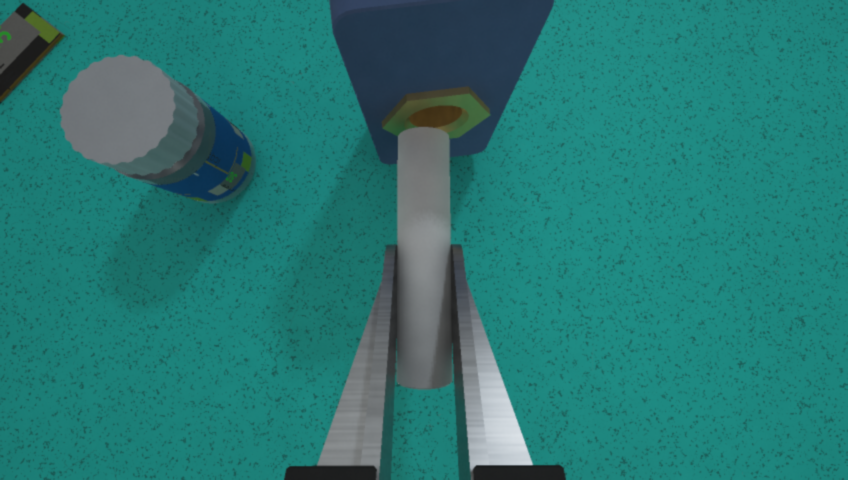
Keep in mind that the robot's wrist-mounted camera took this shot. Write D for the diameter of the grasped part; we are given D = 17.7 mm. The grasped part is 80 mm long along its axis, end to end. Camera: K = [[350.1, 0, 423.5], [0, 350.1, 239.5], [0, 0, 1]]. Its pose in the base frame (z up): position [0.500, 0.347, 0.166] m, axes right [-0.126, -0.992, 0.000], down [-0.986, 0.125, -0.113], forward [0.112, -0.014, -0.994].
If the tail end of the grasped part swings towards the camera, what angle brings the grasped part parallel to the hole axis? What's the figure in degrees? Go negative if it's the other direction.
-1

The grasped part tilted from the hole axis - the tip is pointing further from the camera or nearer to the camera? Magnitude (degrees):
Further, 1°

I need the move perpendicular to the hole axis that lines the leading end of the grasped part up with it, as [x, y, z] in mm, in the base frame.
[0.0, -5.2, 0.1]

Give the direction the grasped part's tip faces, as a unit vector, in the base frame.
[0.99, -0.12, -0.01]

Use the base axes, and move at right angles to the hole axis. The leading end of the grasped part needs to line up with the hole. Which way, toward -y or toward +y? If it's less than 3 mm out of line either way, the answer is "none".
-y

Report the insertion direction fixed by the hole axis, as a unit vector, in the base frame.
[1.00, 0.00, 0.00]
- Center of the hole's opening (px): (436, 121)
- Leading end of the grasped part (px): (423, 138)
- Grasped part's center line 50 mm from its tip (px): (424, 284)
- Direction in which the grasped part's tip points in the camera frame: [0.00, -0.99, 0.12]
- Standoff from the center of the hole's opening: 5.3 mm
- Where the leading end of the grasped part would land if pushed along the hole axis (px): (421, 123)
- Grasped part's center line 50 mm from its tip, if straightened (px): (442, 283)
